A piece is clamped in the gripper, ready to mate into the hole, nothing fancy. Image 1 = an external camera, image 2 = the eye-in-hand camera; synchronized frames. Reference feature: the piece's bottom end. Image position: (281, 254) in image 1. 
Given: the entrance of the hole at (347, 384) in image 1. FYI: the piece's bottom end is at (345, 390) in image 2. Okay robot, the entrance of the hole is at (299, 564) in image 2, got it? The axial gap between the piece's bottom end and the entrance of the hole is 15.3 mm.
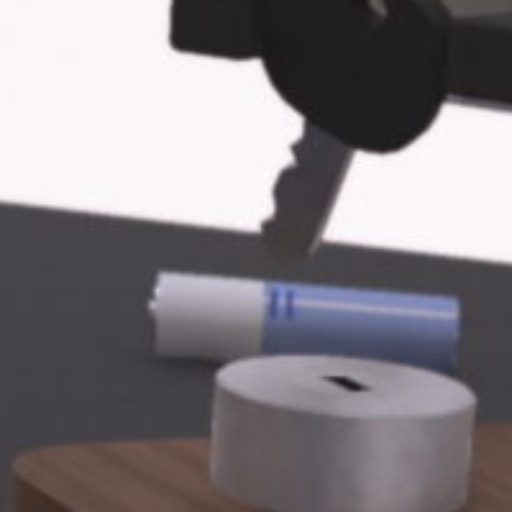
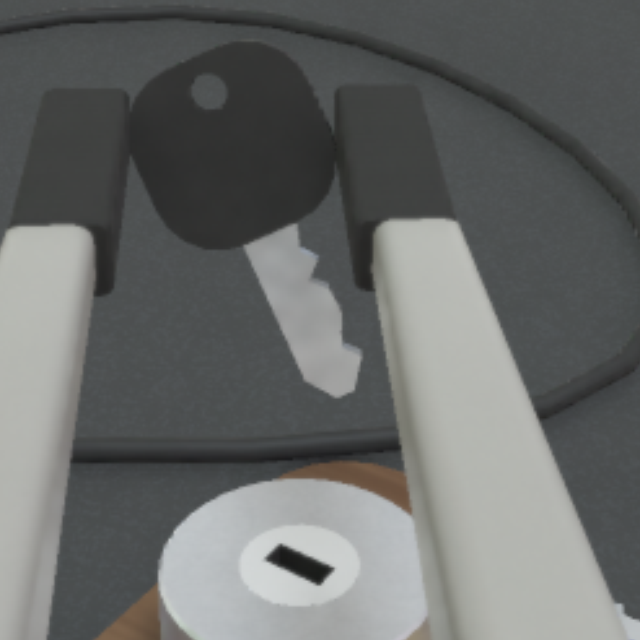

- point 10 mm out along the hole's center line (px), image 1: (354, 298)
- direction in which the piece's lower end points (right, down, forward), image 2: [0.41, 0.91, 0.05]
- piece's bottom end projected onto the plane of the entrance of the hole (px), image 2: (344, 509)
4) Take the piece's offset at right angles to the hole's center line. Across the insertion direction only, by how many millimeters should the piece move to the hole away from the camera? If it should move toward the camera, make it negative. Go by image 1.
+5.7 mm
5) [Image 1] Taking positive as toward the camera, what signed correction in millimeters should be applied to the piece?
-5.7 mm
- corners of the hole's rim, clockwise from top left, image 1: (320, 377), (344, 376), (375, 390), (350, 391)
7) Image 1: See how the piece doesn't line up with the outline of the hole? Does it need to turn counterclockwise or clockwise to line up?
clockwise
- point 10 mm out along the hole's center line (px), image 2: (299, 485)
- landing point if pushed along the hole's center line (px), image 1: (272, 388)
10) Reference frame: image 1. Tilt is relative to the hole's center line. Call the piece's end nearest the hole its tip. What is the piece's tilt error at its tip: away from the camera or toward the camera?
The tip is off by 28° away from the camera.
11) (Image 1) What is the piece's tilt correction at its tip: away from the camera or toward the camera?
The tip needs 28° toward the camera.
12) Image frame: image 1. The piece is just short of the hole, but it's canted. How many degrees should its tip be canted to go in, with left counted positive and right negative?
-13°
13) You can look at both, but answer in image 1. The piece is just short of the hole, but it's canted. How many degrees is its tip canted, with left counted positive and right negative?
+13°
